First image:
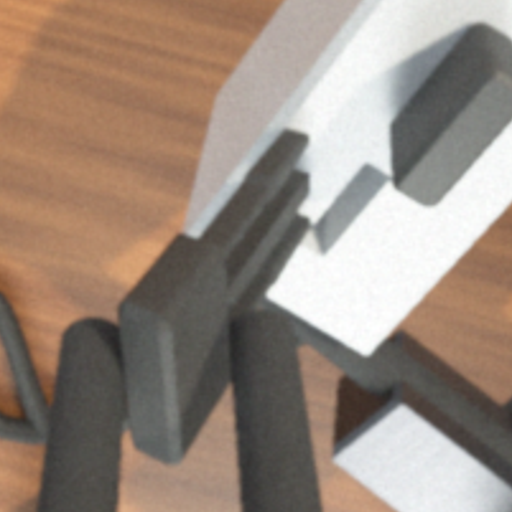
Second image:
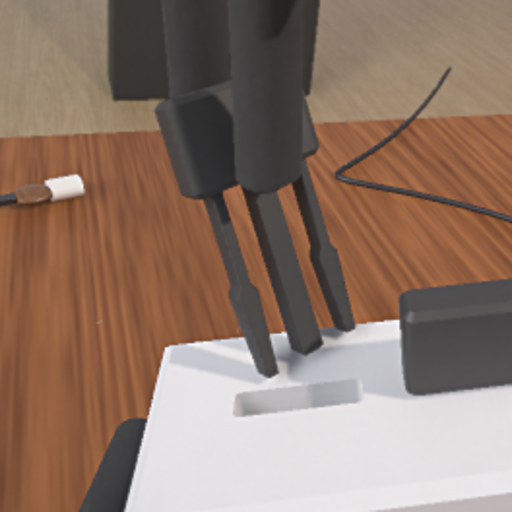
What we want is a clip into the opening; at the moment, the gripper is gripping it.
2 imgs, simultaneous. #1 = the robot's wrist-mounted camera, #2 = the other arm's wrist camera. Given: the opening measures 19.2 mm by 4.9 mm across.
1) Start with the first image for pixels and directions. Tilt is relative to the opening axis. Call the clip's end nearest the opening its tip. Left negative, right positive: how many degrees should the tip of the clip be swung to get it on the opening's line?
-20°
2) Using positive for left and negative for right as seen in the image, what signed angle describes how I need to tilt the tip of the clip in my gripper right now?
20°
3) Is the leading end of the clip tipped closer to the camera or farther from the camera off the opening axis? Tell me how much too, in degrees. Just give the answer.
2° closer
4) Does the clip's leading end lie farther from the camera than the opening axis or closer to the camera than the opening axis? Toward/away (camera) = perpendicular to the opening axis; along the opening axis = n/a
closer
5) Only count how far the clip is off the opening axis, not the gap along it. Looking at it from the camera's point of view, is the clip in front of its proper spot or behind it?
front
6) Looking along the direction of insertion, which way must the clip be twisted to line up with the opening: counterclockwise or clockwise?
clockwise
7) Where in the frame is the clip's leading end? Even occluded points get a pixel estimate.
(298, 177)
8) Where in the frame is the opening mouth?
(343, 211)
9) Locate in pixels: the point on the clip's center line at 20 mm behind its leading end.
(240, 258)
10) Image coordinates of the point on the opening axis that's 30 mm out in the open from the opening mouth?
(341, 361)
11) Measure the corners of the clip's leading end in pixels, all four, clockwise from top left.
(284, 127), (310, 133), (312, 226), (286, 219)
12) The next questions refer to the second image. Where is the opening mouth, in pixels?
(298, 397)
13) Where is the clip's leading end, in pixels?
(308, 349)
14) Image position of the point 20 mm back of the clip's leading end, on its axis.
(272, 232)
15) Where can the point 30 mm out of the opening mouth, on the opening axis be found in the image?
(277, 224)
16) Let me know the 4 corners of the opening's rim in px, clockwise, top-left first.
(235, 393), (361, 378), (364, 401), (232, 418)
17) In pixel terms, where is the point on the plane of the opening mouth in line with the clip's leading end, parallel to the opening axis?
(308, 354)
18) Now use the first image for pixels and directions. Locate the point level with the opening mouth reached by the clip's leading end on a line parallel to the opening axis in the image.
(298, 173)
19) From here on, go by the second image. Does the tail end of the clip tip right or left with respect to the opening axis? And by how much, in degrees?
10° left
